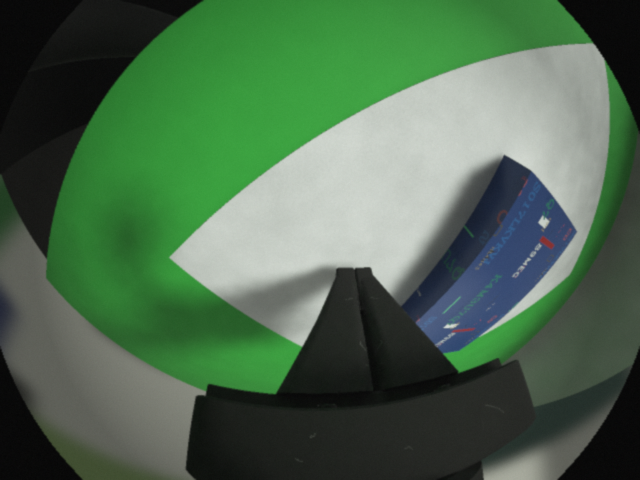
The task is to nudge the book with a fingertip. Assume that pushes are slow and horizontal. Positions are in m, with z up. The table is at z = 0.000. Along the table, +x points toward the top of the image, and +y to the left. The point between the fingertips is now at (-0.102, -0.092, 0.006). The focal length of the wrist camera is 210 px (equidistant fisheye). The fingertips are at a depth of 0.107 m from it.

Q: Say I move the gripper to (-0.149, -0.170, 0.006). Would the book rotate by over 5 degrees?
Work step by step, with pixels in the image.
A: The push goes from (353, 272) to (442, 307).
In the image, it goes mostly right.
The center of mass is at (481, 295).
The push's line passes below the center of mass.
Pushing right, below the center of mass, turns it counterclockwise.
Answer: Yes
